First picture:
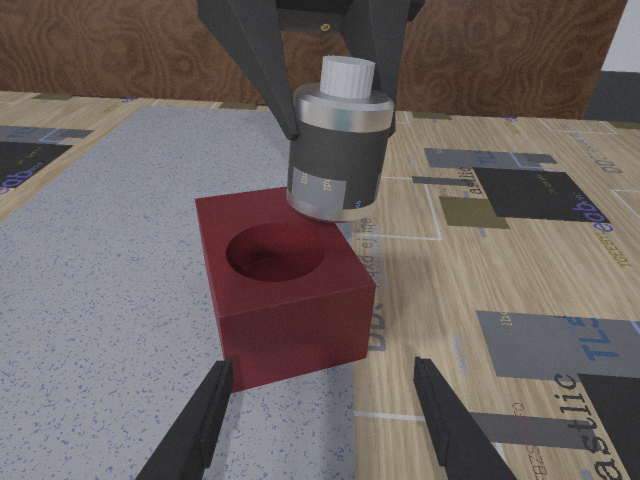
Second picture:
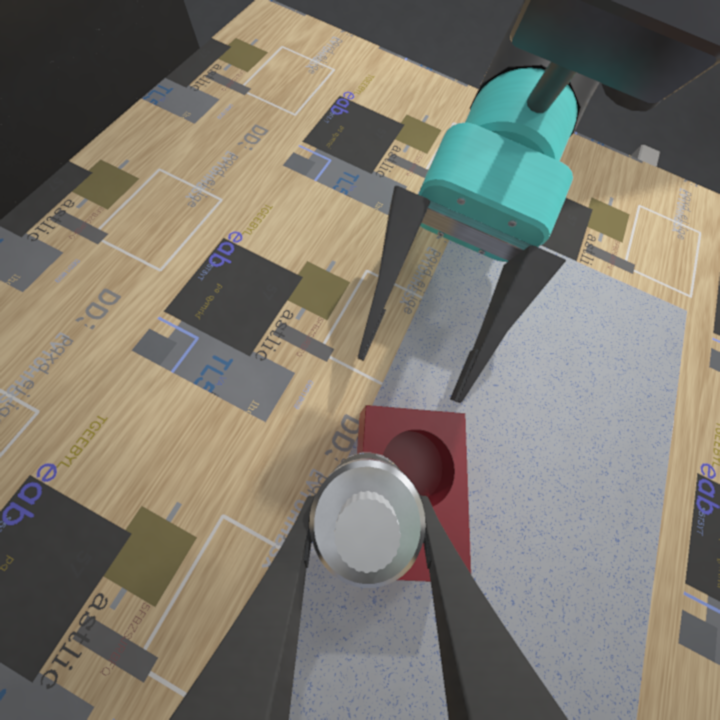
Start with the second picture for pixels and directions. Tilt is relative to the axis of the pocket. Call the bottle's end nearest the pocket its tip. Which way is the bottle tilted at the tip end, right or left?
Right
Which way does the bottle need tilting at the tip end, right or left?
Left
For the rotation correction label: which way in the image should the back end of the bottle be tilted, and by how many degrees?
Right, 6°
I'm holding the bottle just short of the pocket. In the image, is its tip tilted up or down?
Up
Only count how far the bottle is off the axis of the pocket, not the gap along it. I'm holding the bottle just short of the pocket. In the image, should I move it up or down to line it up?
up
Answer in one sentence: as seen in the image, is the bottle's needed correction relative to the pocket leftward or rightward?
Its needed correction is rightward.
